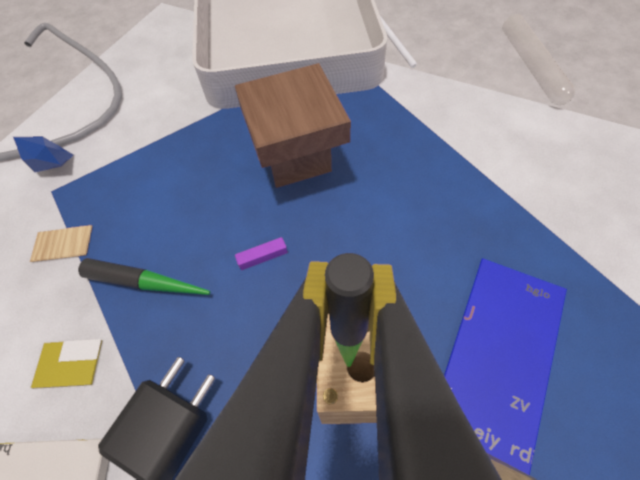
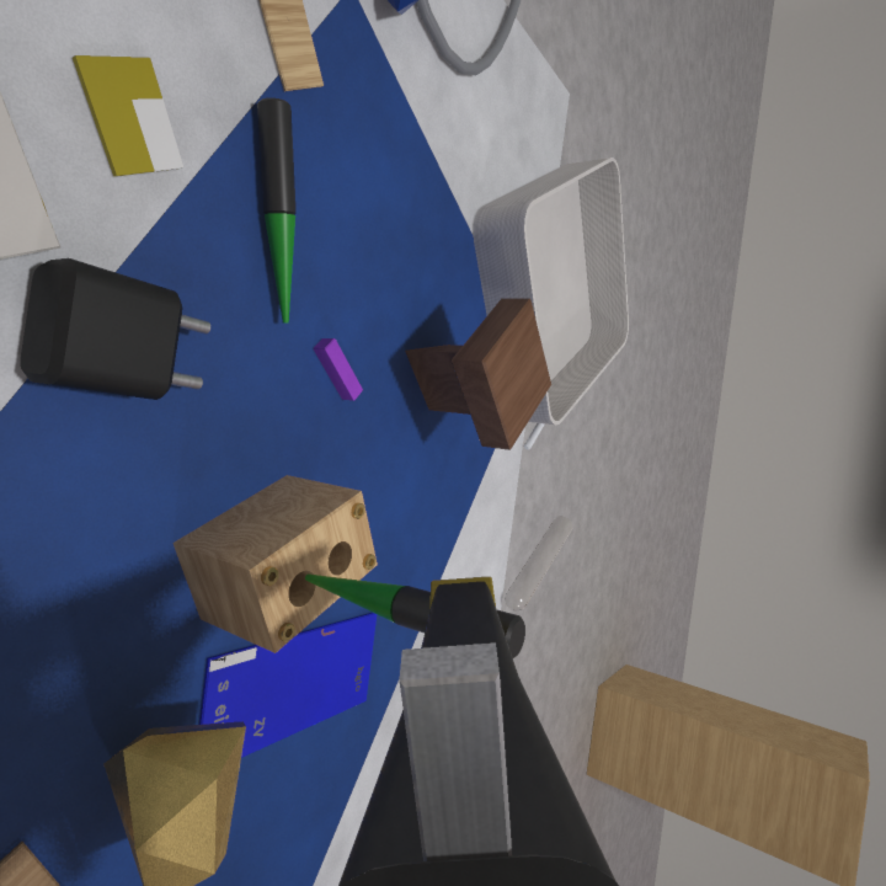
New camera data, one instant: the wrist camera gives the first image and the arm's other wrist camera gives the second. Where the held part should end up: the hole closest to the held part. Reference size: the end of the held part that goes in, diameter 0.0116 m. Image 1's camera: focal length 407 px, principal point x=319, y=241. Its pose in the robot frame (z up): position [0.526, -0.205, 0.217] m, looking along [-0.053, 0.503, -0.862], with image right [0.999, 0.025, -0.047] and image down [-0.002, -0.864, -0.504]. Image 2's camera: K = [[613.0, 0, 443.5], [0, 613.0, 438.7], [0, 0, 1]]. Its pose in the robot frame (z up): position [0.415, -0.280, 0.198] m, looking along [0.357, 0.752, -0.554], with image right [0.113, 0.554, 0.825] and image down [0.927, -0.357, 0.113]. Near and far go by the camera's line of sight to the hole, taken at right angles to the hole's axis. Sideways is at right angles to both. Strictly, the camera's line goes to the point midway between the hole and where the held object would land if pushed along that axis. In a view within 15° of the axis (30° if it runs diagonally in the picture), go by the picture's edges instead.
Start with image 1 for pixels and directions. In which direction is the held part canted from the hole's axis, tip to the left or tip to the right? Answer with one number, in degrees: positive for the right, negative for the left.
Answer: 1
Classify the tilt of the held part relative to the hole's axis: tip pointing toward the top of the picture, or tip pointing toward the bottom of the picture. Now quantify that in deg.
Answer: Down, 2°
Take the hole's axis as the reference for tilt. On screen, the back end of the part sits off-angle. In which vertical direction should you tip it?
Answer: Down
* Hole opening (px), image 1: x=361, y=366
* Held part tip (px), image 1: x=348, y=363
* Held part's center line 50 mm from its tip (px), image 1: x=348, y=318
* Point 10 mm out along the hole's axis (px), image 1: x=362, y=360
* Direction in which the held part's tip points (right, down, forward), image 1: [0.06, 0.53, 0.84]
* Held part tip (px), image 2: x=307, y=577
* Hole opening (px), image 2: x=302, y=588
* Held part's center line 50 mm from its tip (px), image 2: x=427, y=612
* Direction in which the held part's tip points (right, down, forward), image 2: [-0.84, -0.09, 0.53]
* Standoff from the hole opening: 3.7 mm
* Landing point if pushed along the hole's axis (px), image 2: x=300, y=574
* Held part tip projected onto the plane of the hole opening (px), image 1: x=348, y=365
